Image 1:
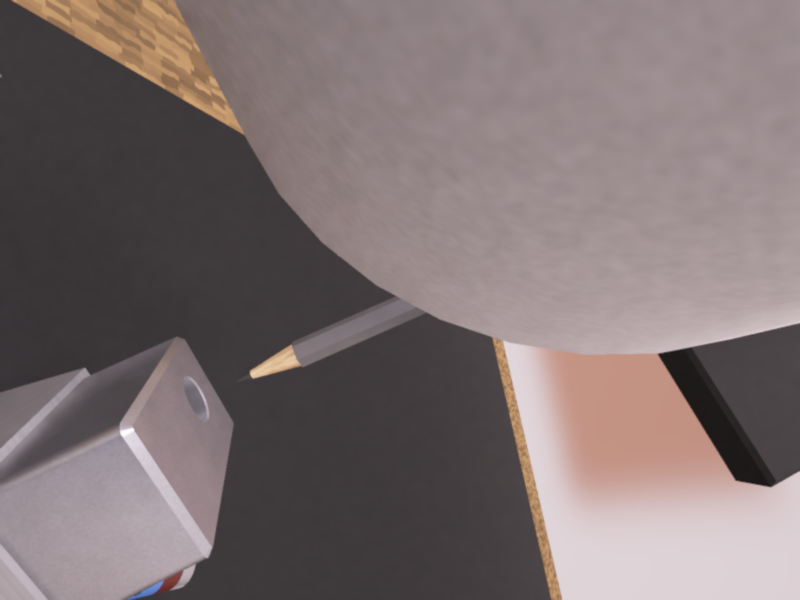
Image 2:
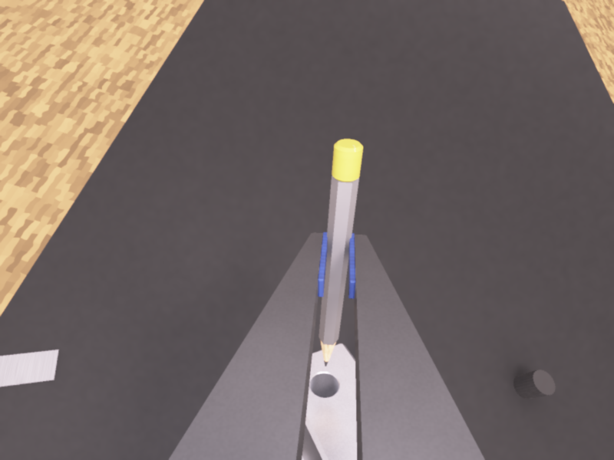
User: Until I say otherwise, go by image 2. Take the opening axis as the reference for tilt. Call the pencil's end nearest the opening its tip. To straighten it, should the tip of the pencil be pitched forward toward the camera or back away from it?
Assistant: The tip should be pitched forward toward the camera.

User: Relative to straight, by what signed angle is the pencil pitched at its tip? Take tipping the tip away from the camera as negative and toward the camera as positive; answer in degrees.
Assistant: -7°

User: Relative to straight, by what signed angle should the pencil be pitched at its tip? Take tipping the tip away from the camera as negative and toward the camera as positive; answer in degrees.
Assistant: +7°

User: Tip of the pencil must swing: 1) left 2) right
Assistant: 2

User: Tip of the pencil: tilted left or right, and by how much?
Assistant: Left by 3°

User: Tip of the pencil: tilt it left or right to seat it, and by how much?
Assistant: Right by 3°
